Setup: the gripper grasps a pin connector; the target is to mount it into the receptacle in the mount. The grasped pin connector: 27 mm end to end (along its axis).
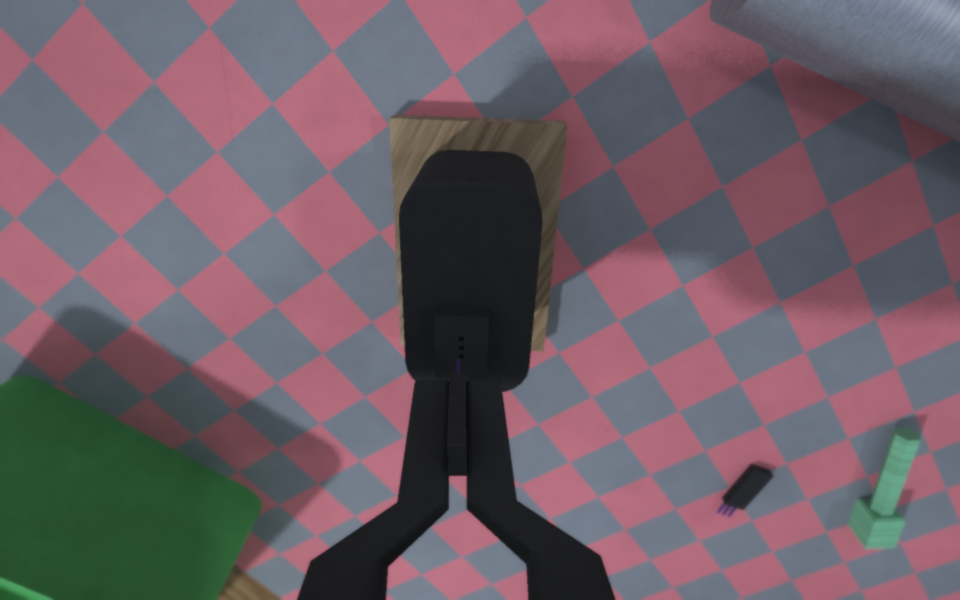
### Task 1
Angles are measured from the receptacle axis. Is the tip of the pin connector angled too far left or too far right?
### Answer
Too far left
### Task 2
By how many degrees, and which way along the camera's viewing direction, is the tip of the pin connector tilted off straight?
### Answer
3° toward the camera
